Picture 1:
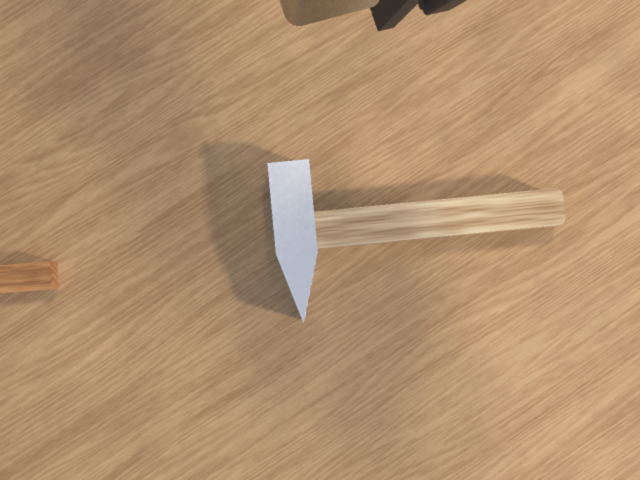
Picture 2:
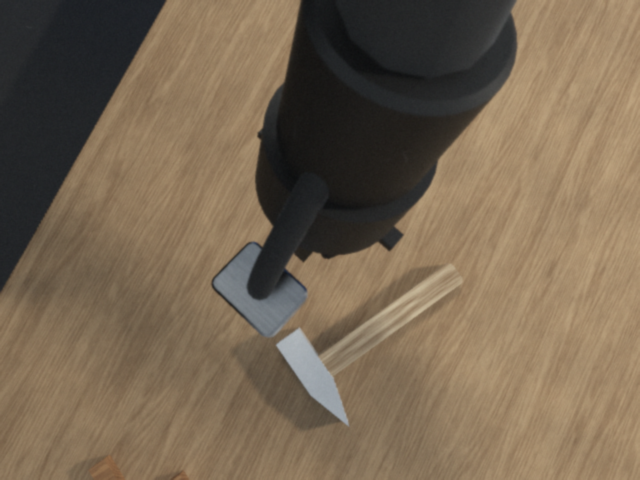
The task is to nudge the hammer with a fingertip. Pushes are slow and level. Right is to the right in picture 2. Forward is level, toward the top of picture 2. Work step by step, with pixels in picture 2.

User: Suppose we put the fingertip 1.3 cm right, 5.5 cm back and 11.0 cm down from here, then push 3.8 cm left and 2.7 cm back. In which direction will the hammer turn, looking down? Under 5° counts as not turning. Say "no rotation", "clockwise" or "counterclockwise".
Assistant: Center of mass: (319, 365)
Path: (316, 316) to (275, 345)
Looking along the push, its line passes 3.8 cm right of the center of mass.
Pushing on the right turns it counterclockwise.
Answer: counterclockwise
